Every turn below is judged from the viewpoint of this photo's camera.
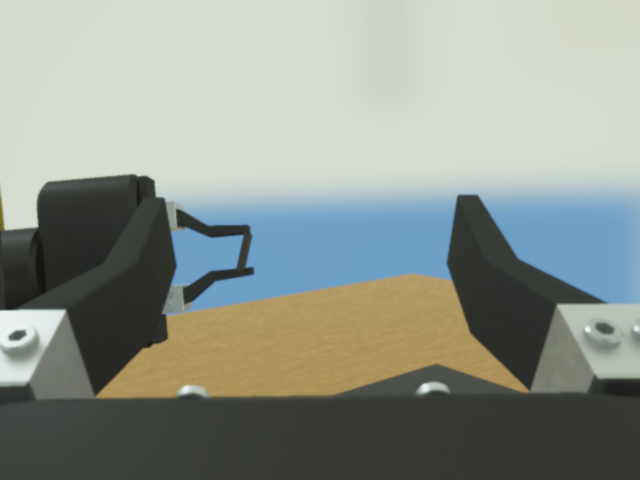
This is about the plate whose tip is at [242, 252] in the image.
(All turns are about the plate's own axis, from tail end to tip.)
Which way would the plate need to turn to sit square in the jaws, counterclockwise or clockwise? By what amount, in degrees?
Counterclockwise, 17°
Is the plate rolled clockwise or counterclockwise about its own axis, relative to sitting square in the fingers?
Clockwise
